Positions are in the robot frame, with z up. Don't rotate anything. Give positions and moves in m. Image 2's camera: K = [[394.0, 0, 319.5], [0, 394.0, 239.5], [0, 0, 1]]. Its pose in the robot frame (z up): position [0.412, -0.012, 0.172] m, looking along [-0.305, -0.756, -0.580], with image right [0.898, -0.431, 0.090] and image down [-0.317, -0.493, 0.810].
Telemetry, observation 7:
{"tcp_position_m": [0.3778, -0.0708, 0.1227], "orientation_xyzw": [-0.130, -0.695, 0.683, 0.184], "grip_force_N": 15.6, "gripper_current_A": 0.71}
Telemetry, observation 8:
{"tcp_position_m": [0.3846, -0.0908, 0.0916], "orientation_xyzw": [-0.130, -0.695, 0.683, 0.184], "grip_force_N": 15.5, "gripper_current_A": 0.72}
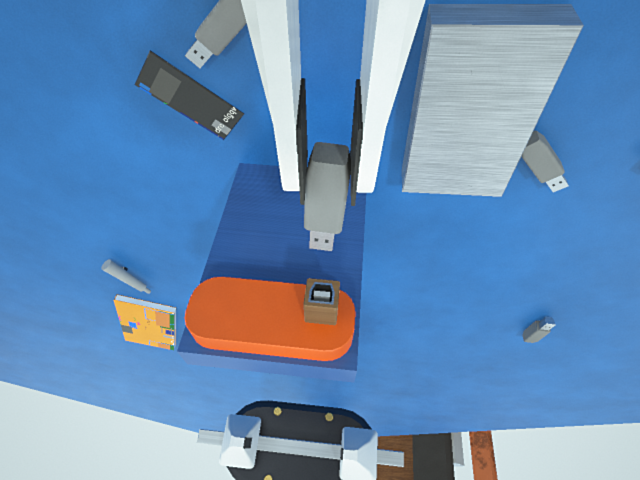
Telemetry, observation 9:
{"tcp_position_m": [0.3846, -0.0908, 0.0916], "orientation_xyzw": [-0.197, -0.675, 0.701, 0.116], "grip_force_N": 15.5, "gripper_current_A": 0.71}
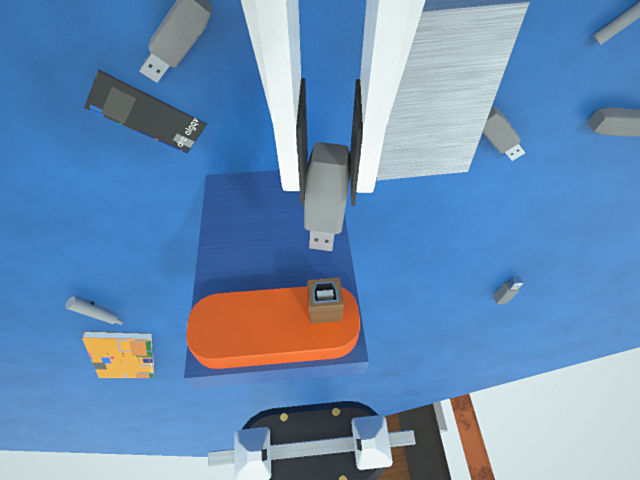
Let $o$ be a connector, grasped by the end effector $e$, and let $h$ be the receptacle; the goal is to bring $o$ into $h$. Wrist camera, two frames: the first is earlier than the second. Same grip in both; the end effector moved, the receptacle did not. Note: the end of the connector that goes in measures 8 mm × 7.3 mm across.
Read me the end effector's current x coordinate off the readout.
0.3846 m

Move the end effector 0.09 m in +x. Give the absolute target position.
[0.4746, -0.0908, 0.0916]
